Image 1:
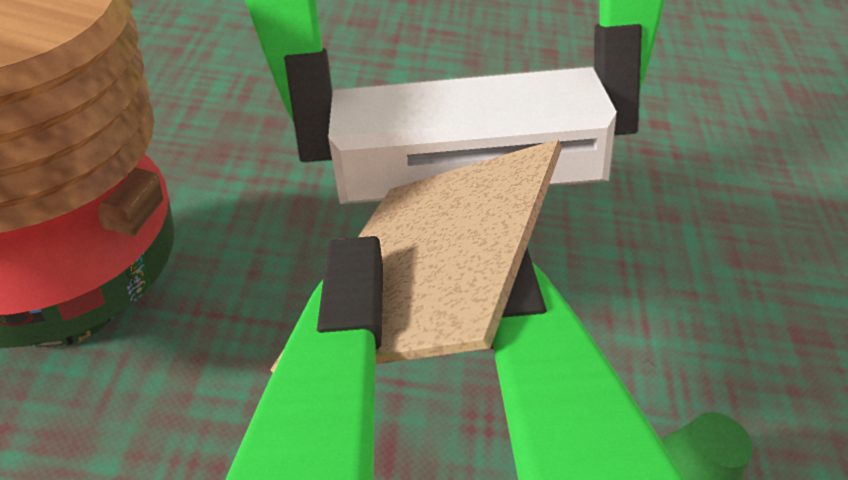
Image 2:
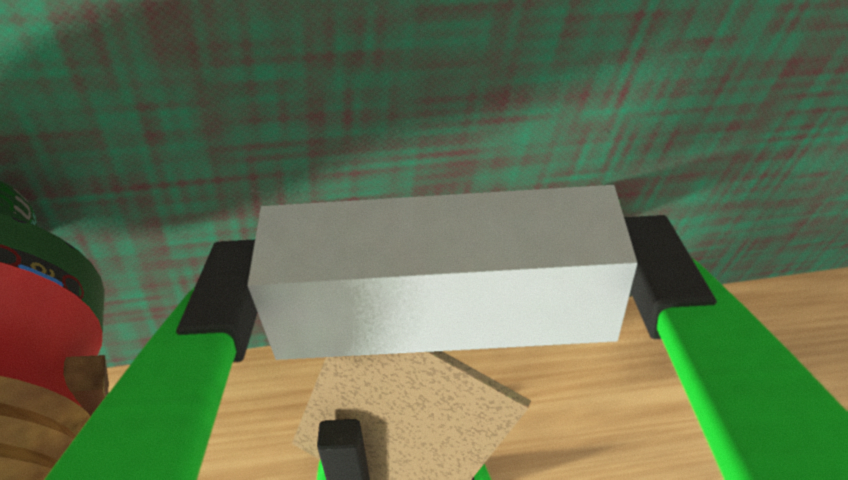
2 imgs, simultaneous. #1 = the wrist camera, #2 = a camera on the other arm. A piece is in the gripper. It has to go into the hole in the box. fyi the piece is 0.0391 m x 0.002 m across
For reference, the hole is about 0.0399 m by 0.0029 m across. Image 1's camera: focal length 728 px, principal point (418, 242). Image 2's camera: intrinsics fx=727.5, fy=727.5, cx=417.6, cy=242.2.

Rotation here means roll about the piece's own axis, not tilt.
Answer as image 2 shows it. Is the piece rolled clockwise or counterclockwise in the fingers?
Clockwise

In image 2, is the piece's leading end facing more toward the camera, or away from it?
Toward
